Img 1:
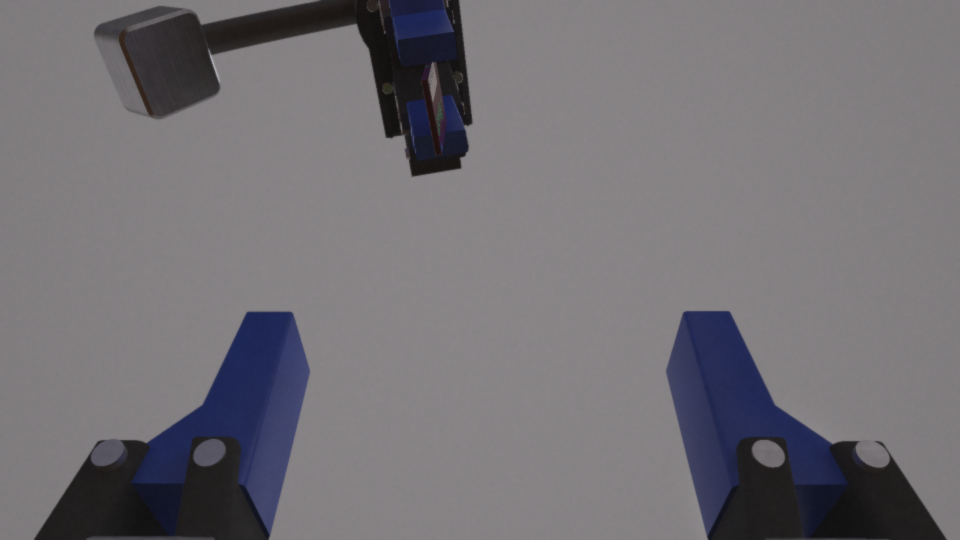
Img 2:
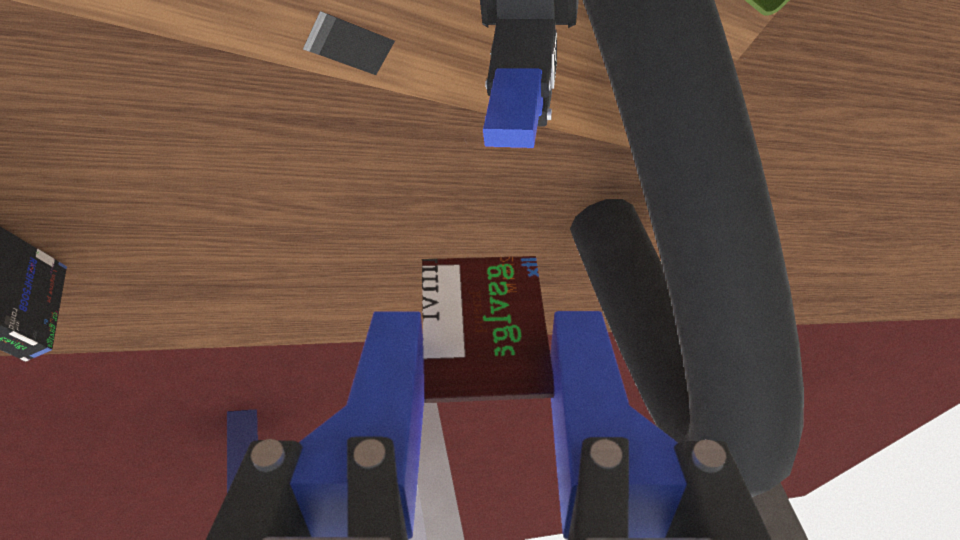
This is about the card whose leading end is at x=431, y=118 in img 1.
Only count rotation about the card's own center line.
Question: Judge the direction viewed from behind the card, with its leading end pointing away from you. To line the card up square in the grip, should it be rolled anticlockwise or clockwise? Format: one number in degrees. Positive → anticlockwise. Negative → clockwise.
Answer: 3
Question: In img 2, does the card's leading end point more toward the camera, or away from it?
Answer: Away
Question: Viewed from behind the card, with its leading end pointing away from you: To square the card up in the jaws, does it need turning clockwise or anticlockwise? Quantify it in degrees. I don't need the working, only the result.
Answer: Anticlockwise, 3°
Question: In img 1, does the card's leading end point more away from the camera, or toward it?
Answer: Toward
